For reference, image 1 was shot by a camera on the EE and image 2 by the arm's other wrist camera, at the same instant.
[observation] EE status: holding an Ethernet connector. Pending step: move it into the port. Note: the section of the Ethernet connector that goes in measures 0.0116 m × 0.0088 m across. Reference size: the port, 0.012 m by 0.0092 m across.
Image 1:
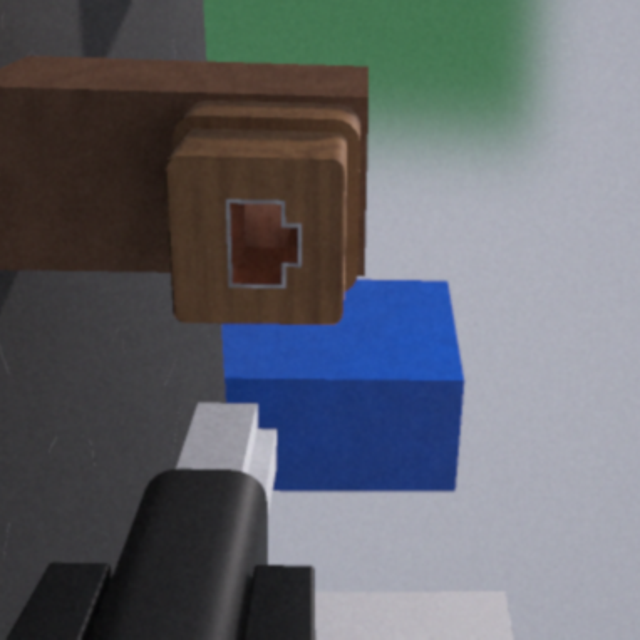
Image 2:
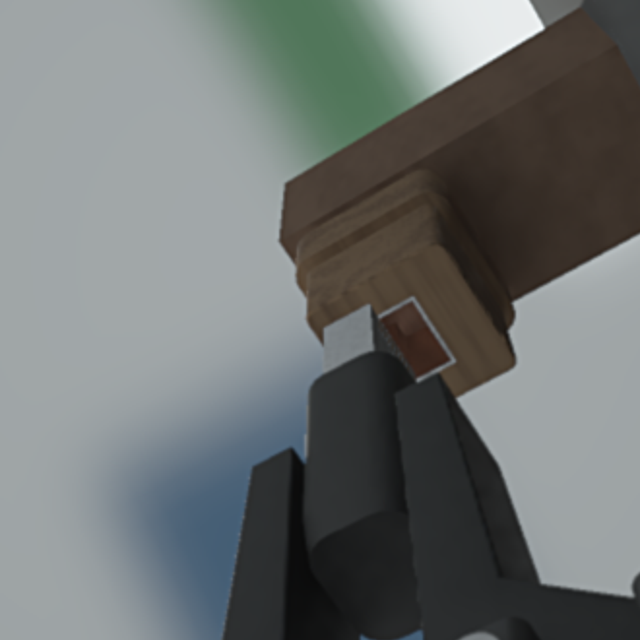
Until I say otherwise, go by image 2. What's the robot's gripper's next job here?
Move the Ethernet connector 0.006 m right and 0.014 m to the far side. Then slide it straight in.
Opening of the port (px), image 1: (256, 244)
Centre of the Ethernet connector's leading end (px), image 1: (228, 446)
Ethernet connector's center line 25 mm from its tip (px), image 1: (189, 599)
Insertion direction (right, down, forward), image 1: [-0.05, -0.35, 0.94]
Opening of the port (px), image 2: (412, 341)
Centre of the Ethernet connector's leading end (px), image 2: (370, 350)
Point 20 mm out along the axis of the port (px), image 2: (421, 409)
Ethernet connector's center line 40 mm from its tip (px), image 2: (383, 546)
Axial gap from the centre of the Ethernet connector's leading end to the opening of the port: 0.027 m
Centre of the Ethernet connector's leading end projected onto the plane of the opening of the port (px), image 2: (364, 264)
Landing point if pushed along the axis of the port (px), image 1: (255, 340)
